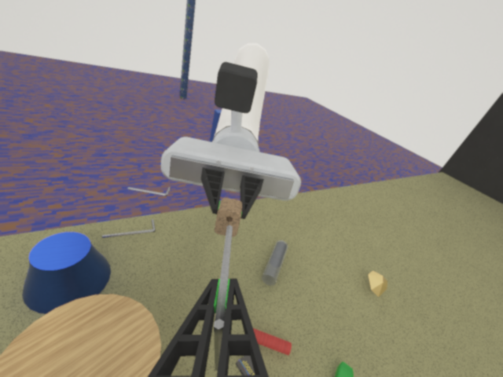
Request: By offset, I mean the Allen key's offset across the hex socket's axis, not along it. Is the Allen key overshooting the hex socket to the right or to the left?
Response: right
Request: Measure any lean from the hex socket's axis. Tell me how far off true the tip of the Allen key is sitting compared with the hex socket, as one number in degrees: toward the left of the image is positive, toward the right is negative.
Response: 2°
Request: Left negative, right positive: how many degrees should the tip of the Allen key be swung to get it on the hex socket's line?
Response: 2°
